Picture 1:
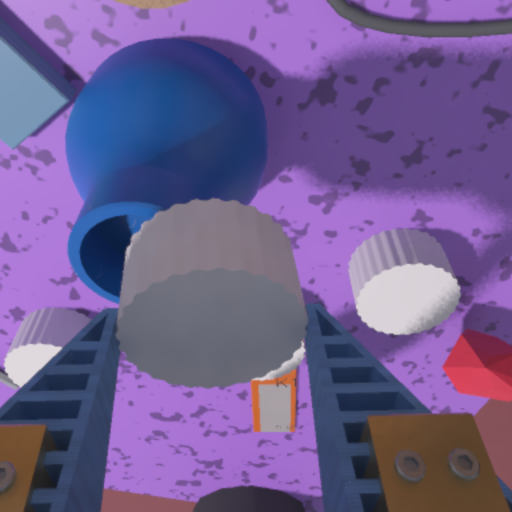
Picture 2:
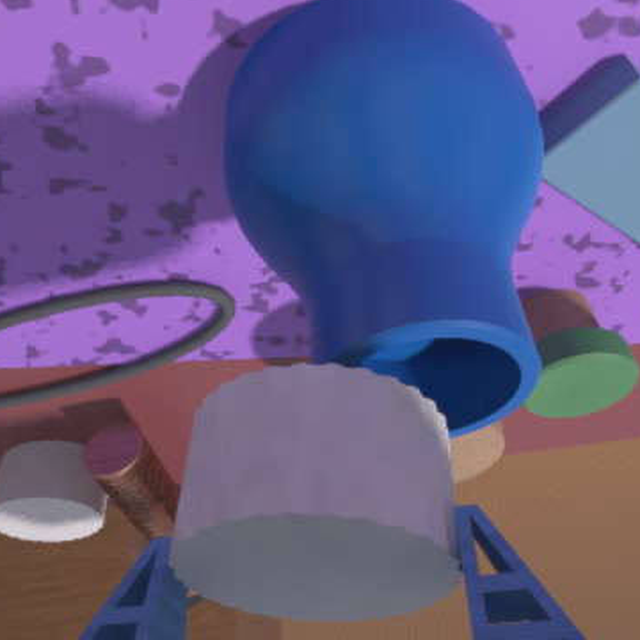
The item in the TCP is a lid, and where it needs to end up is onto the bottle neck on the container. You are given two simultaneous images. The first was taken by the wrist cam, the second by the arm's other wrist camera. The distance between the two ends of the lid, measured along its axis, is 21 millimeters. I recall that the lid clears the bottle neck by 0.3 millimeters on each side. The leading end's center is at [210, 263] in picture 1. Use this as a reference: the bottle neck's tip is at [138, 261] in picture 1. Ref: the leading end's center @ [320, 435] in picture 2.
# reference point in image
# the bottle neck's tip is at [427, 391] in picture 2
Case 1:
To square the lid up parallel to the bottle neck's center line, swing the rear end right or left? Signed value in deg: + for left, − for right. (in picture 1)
+6
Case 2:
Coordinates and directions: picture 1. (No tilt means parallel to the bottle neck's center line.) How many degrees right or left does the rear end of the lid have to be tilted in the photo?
6° left.
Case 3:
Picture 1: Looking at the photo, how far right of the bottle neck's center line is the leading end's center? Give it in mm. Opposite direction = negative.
+18
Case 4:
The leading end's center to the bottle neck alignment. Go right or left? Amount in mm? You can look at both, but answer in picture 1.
Left, 18 mm
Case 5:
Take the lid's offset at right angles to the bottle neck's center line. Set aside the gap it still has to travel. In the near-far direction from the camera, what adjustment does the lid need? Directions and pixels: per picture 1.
Move it farther from the camera.
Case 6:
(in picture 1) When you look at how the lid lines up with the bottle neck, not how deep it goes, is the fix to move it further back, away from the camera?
Yes
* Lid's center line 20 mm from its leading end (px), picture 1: [213, 330]
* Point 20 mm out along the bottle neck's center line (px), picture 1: [122, 323]
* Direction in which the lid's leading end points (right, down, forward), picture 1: [-0.08, -0.61, 0.79]
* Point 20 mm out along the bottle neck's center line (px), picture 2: [453, 519]
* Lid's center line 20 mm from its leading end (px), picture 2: [314, 566]
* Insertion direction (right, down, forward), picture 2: [-0.07, -0.70, 0.71]
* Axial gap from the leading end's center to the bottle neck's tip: 3 mm
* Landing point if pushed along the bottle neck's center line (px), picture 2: [318, 418]
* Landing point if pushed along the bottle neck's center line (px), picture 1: [211, 255]
